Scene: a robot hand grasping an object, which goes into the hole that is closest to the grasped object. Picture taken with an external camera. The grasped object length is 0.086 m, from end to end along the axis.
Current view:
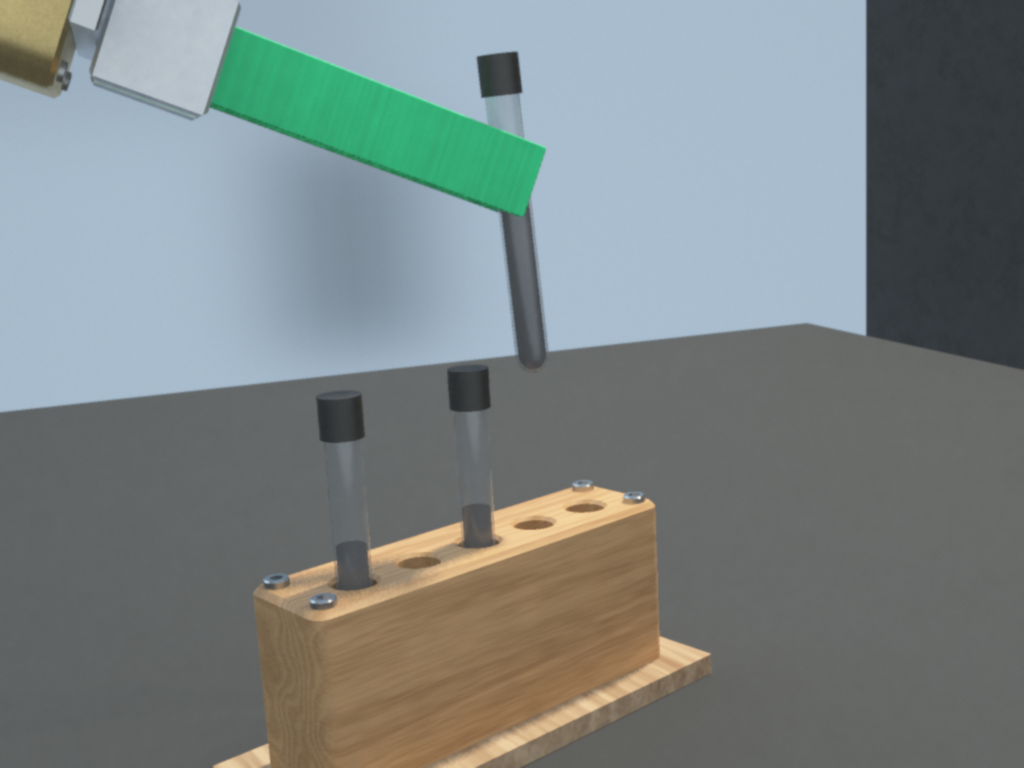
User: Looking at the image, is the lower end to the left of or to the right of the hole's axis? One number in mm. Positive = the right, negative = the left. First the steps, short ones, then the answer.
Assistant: Lower end at (534,371), hole at (533,522)
Gap along the axis ≈ 43.0 mm
Pushed straight in, it lands at (542,520)
Its miss has a component of 8.7 px to the right
Scale that way ≈ 3.52 px/mm
Offset = 8.7 / 3.52 = 2.5 mm
=> +2.5
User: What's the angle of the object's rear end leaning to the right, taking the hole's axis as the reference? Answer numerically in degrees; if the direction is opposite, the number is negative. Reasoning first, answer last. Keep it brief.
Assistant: Lower end at (534,371)
50 mm back along its center line: (513,191)
If it were straight, that would be at (524,190)
The difference has a component of 11.7 px to the left
At about 3.71 px/mm, that's 11.7 / 3.71 = 3.2 mm
Its rear end leans asin(3.2 / 50) = 4° that way, so its lower end points to the right
=> -4
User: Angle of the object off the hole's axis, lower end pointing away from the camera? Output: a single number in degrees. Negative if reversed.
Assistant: +1
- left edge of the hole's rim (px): (513,523)
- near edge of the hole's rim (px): (533,528)
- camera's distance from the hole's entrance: 35.5 cm
